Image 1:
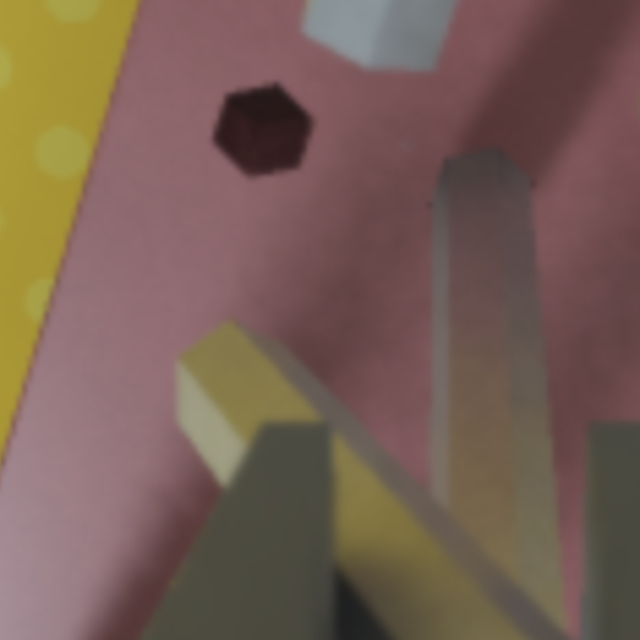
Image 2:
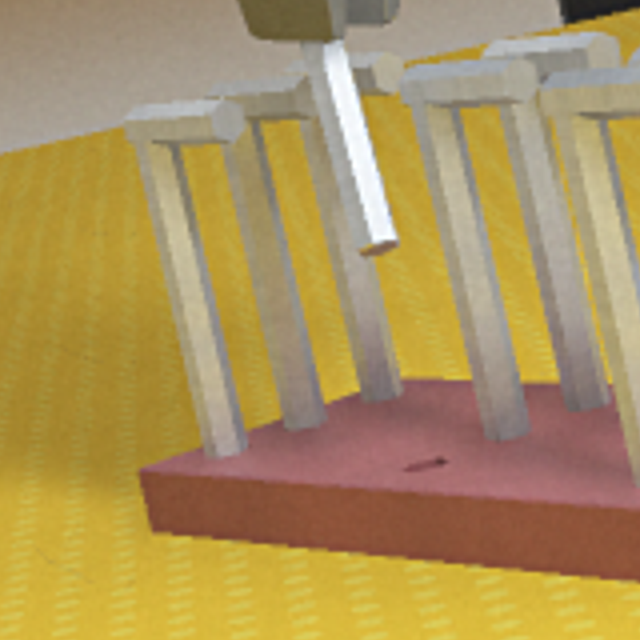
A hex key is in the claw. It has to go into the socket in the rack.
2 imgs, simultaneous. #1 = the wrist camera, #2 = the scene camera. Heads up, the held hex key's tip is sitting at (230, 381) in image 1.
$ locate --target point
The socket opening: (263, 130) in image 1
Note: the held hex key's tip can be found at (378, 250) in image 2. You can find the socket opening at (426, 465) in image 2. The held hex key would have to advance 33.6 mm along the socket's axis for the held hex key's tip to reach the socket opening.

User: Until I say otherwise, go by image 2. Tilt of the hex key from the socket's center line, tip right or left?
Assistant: right

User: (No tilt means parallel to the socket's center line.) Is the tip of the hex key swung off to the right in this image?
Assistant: Yes.

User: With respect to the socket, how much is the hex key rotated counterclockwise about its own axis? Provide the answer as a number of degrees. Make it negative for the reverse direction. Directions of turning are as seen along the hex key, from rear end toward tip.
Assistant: +17

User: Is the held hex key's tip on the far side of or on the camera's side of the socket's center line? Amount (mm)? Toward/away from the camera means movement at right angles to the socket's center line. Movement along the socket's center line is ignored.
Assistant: 0.7 mm to the far side

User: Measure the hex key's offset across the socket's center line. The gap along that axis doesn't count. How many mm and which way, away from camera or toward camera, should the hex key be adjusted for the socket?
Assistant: 0.7 mm toward the camera.

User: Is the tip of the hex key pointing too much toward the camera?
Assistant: Yes
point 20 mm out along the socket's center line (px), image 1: (239, 269)
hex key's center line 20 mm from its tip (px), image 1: (312, 480)
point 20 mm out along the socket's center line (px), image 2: (397, 337)
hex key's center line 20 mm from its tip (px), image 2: (345, 128)
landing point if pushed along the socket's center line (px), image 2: (427, 464)
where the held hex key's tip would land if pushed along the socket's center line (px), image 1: (271, 127)
